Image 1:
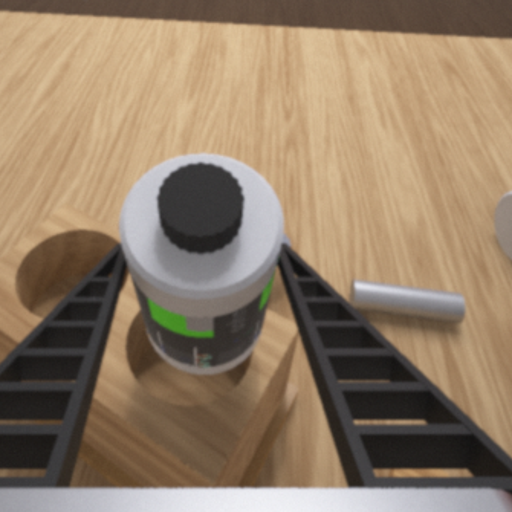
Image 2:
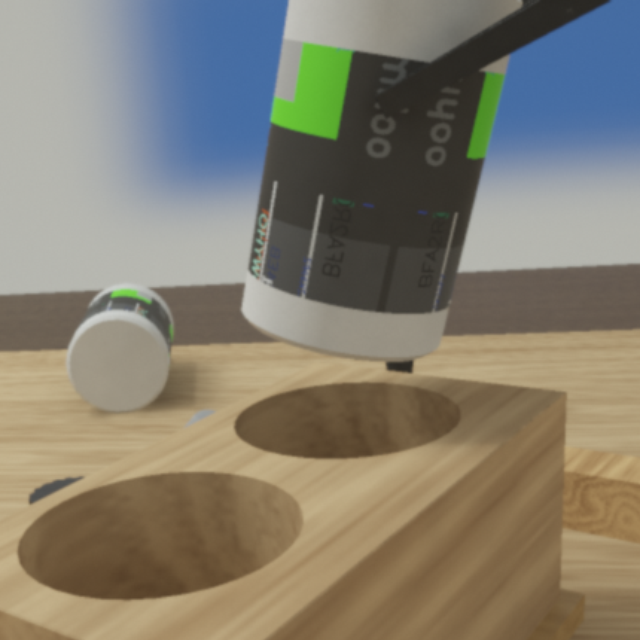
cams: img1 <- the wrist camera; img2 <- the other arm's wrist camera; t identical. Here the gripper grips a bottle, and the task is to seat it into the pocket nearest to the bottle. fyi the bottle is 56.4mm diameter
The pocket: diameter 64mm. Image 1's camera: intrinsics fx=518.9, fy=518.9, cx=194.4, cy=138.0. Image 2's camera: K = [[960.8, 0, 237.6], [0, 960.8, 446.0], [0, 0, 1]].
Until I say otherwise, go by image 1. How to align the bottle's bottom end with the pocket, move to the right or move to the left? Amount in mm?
left, 7.2 mm
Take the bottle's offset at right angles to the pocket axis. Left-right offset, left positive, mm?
-7.2 mm
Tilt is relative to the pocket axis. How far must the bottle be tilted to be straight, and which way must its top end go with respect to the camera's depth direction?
14 degrees, top end away from the camera
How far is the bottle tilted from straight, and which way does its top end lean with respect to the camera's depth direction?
14 degrees, top end toward the camera
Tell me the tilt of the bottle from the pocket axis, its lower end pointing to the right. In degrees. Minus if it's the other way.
1
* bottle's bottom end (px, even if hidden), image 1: [204, 312]
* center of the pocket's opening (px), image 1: [189, 341]
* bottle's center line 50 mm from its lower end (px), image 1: [202, 267]
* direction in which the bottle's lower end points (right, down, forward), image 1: [0.03, 0.63, 0.78]
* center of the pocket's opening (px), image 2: [345, 416]
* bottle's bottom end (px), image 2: [339, 329]
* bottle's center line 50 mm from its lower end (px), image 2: [375, 147]
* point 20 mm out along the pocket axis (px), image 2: [342, 348]
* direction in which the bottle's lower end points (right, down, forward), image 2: [-0.15, 0.91, 0.39]
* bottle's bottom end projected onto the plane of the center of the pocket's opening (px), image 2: [343, 408]
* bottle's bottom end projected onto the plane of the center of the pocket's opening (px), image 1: [203, 340]
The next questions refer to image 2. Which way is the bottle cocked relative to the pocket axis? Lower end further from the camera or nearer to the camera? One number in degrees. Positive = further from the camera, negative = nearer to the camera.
1
